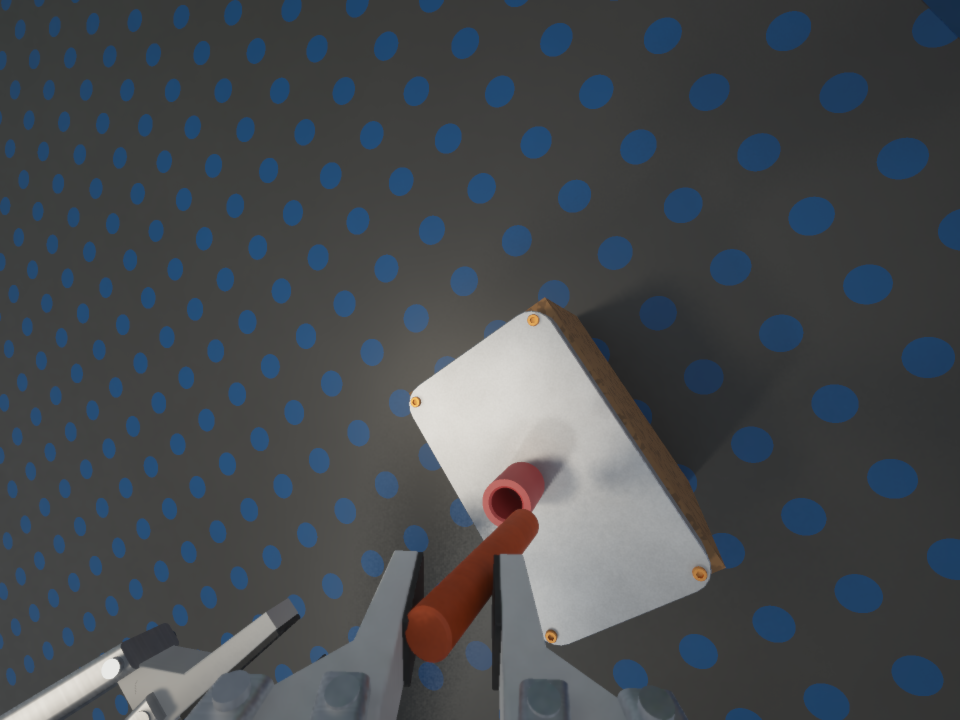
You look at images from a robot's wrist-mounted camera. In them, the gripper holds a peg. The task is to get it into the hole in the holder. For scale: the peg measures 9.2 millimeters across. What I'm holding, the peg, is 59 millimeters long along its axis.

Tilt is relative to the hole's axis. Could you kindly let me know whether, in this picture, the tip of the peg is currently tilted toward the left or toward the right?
The tip is tilted toward the right.
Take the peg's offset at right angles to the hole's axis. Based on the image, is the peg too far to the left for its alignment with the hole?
No
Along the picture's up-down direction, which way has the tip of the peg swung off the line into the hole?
Downward
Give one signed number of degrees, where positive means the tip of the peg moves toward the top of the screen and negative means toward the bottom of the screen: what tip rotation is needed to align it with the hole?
3.7
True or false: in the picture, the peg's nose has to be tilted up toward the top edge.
True
